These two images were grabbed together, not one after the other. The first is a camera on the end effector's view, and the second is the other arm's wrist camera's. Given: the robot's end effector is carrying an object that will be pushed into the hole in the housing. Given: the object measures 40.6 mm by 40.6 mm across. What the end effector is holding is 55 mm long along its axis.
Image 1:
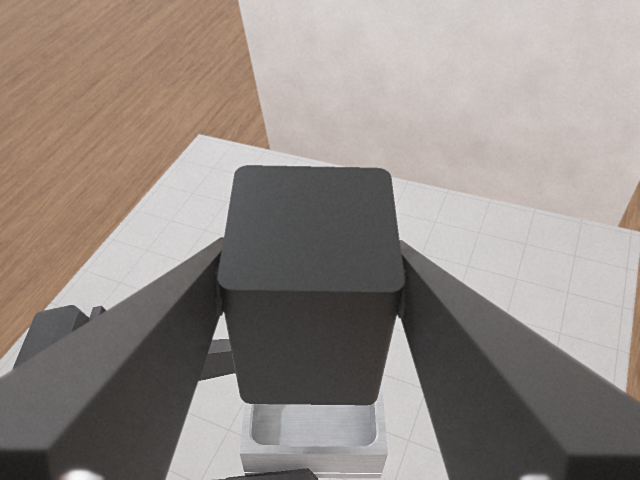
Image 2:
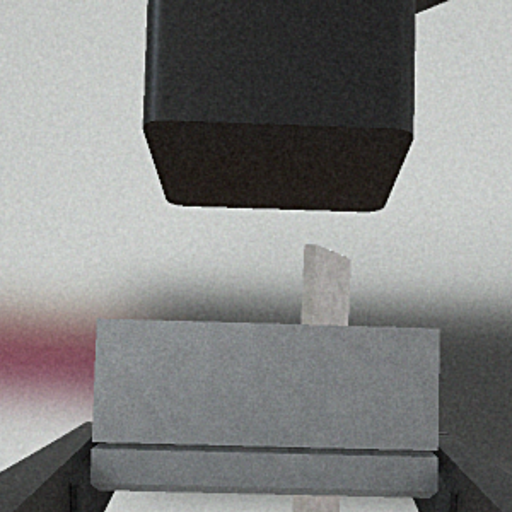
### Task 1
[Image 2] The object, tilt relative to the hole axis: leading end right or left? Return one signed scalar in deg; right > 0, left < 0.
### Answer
0
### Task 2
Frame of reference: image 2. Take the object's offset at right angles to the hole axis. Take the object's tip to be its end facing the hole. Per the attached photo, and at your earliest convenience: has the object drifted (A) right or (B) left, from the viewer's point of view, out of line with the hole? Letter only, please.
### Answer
A
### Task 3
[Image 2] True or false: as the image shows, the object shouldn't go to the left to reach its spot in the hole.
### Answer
False
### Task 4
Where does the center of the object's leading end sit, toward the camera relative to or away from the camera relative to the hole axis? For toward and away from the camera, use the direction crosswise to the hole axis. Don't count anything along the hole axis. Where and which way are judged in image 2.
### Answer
toward
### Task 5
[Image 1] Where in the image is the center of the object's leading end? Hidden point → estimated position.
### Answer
(309, 343)
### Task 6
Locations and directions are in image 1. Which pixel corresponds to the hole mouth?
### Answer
(314, 385)
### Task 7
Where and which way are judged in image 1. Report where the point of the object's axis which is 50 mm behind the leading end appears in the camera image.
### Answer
(312, 235)
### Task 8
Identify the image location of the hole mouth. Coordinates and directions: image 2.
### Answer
(268, 349)
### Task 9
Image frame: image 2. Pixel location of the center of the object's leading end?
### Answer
(277, 172)
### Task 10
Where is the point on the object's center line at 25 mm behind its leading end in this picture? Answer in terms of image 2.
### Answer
(280, 28)
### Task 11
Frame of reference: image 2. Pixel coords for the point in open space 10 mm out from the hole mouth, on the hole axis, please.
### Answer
(269, 290)
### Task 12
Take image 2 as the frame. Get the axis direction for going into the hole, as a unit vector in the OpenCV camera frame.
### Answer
[-0.02, 1.00, -0.08]
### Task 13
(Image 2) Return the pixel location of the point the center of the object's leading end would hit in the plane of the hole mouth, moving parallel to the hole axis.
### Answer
(272, 347)
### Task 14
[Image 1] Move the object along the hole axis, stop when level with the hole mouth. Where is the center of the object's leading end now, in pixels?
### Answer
(309, 387)
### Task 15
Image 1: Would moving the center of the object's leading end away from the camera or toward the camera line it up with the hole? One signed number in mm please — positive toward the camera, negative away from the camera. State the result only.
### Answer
-0.7
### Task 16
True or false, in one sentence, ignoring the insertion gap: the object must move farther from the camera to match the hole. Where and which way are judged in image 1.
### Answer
True, it must move farther from the camera.
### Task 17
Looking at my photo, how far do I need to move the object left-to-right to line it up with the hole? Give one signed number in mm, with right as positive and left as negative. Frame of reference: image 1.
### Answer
+1.8 mm
